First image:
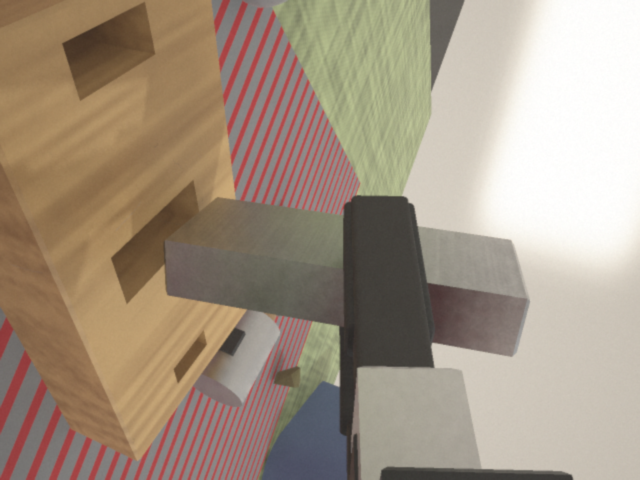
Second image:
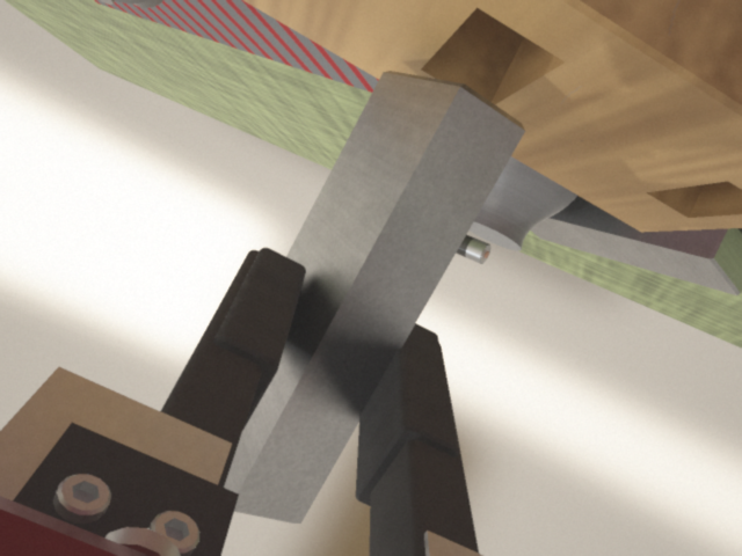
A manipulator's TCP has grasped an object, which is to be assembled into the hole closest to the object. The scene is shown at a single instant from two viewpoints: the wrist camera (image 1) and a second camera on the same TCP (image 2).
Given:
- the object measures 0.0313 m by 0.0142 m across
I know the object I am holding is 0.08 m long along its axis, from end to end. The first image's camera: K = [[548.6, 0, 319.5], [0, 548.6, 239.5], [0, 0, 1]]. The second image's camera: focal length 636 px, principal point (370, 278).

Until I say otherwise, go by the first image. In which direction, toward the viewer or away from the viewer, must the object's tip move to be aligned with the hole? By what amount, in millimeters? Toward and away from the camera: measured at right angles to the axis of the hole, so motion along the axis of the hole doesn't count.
Toward, 4.4 mm
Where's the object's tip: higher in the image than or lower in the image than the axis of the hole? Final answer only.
Higher
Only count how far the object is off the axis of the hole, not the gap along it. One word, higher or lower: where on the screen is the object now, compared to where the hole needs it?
higher
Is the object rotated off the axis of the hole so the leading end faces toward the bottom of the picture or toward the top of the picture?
Down
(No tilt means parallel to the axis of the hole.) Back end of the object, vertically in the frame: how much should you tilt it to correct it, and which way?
8.6°, down
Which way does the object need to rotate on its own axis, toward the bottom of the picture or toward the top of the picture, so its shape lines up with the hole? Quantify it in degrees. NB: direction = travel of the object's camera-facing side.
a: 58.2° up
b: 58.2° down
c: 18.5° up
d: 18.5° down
d
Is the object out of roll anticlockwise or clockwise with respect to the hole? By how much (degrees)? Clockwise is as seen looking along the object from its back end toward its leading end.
Clockwise, 18.5°
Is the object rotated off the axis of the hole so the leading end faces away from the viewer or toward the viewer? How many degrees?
Toward, 7.3°
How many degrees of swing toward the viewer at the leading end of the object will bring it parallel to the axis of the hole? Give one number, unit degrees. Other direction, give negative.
-7.3
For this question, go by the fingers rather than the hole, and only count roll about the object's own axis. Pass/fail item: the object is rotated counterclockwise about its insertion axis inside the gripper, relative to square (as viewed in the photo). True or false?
False
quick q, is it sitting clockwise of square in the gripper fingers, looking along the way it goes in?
yes
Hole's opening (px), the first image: (161, 239)
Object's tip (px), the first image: (191, 241)
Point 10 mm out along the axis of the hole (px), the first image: (195, 250)
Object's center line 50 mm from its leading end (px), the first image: (385, 272)
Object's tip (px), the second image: (450, 94)
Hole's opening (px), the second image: (483, 66)
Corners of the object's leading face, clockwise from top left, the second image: (390, 70), (464, 83), (521, 122), (439, 102)
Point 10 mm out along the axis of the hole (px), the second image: (457, 117)
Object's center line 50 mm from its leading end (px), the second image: (318, 335)
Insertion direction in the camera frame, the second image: [0.45, -0.89, 0.04]
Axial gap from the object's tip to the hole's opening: 5.6 mm
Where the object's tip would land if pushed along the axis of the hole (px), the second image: (464, 66)
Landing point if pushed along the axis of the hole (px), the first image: (172, 235)
